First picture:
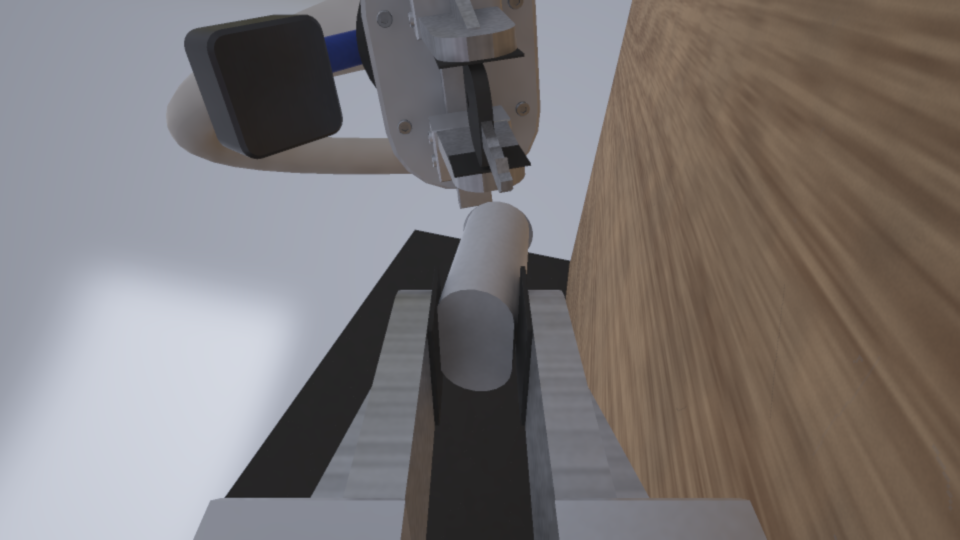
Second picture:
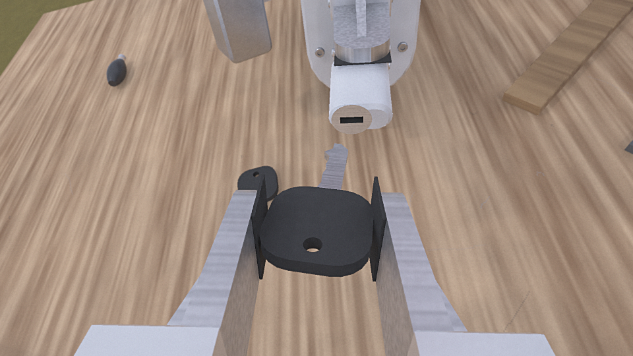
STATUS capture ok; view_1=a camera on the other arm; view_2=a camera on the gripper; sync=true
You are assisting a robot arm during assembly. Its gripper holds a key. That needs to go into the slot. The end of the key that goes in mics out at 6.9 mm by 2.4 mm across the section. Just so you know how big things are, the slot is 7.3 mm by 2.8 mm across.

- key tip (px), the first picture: [507, 185]
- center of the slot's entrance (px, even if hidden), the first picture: [497, 233]
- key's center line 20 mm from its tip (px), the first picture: [489, 138]
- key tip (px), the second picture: [337, 147]
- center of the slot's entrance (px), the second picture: [351, 120]
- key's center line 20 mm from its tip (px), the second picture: [328, 186]
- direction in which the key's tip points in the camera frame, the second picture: [0.17, -0.58, 0.80]
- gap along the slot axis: 11 mm
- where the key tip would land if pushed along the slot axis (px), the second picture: [338, 121]
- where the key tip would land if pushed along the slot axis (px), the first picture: [499, 213]
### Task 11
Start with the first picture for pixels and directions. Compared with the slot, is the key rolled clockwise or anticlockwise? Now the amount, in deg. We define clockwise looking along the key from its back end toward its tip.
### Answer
5° clockwise
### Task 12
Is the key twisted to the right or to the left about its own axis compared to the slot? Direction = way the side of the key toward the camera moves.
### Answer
left
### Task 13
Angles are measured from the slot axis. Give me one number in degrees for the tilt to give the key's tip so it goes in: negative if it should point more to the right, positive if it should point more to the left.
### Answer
+19°
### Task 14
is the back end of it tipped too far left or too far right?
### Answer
left
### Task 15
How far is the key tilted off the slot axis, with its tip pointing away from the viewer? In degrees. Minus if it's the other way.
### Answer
1
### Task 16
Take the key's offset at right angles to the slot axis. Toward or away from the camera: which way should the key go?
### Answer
Away from the camera
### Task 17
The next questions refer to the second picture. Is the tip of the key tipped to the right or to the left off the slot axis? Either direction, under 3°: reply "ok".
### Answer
right
